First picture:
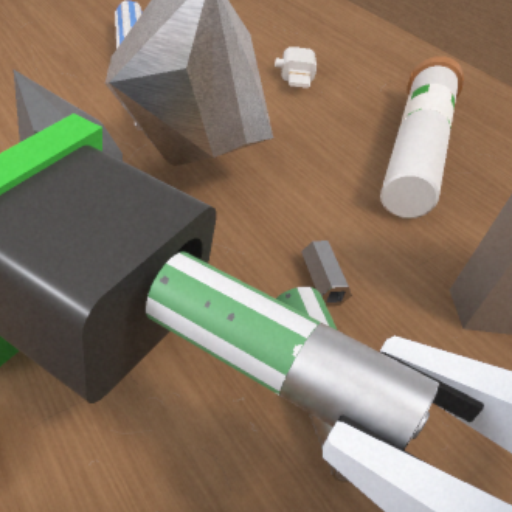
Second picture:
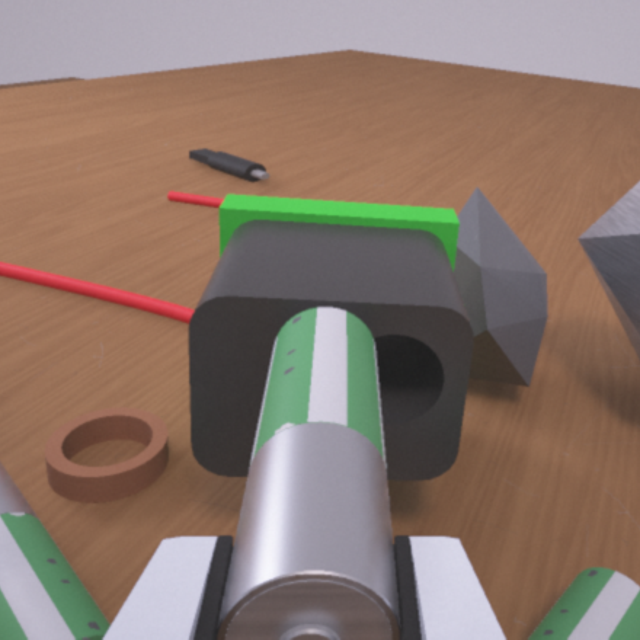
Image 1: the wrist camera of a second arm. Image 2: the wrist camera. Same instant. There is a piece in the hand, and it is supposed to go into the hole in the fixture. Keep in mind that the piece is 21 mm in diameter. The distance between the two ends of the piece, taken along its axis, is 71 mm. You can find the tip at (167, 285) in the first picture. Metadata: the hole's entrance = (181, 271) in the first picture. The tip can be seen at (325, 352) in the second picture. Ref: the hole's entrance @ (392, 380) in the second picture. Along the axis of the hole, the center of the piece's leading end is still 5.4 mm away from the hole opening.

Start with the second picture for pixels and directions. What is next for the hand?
Shift the piece 14.4 mm right and 10.6 mm to the far side. Then push it straight in.
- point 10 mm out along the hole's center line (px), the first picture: (207, 287)
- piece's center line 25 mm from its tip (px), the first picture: (245, 328)
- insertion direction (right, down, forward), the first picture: [-0.78, -0.48, 0.39]
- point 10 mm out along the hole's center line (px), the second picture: (394, 406)
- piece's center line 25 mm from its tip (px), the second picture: (321, 420)
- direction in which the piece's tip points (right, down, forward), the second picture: [-0.11, -0.33, 0.94]
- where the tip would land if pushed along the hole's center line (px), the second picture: (326, 339)
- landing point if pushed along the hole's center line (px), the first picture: (152, 276)
